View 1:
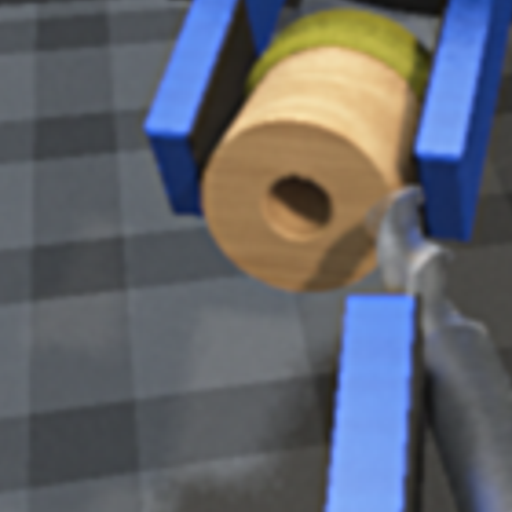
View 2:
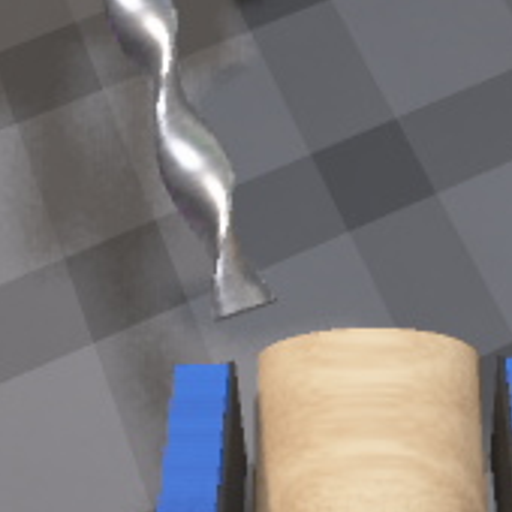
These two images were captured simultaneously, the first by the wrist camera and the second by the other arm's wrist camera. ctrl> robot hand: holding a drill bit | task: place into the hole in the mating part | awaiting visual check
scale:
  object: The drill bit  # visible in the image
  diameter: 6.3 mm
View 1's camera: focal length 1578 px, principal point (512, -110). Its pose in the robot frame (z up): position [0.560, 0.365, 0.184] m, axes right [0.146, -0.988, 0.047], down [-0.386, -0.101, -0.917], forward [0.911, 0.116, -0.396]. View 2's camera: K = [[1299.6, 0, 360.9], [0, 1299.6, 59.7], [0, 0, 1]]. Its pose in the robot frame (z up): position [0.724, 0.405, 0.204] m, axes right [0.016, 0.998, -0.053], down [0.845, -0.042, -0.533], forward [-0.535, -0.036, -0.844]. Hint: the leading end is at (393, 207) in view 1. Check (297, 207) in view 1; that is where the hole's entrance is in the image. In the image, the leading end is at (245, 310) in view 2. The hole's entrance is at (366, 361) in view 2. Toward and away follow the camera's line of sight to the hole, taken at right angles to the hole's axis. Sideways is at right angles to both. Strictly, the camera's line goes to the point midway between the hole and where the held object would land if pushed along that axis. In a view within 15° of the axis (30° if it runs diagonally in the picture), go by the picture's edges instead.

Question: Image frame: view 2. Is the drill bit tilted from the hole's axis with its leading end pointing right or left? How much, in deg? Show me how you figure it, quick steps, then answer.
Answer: Leading end at (245, 310)
30 mm back along its center line: (138, 5)
If it were straight, that would be at (252, 13)
The difference has a component of 109.1 px left
At about 10.52 px/mm, that's 109.1 / 10.52 = 10.4 mm
Its back end leans asin(10.4 / 30) = 20° that way, so its leading end points right
So: right, 20 degrees
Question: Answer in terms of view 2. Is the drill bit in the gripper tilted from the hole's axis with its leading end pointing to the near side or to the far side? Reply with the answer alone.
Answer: far side
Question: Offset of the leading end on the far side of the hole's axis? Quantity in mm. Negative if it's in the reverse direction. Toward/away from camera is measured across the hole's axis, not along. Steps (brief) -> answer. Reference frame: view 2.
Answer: View 2: leading end at (245, 310), hole at (366, 361)
View 1: leading end at (393, 207), hole at (297, 207)
Let g be the gap along the axis, d the offset away from view 2's camera, and s the offset to the right in view 2
s ≈ -10.5 mm
In view 2 it looks 4.5 mm out along the axis: 0.96 g - 0.27 d - 0.01 s = 4.5
In view 1 it looks -4.0 mm out along the axis: 0.57 g + 0.72 d + 0.39 s = -4.0
Solving: g = 3.8 mm, d = -2.9 mm
So: -2.9
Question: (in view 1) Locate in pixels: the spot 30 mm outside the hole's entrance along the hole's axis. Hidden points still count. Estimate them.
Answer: (196, 402)
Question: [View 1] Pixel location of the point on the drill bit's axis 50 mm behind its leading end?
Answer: (497, 472)
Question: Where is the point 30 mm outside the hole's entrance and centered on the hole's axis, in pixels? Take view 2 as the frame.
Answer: (360, 61)
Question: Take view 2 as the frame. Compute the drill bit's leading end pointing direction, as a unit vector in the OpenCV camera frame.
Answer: [0.36, 0.89, -0.27]
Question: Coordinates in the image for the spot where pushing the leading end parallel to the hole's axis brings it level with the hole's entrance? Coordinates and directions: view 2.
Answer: (244, 353)
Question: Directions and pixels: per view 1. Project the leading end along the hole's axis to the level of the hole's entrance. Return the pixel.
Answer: (401, 187)
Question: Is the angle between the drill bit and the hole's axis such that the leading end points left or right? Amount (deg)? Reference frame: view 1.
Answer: left, 14 degrees
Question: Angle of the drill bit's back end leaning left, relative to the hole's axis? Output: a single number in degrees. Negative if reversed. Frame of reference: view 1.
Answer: -14
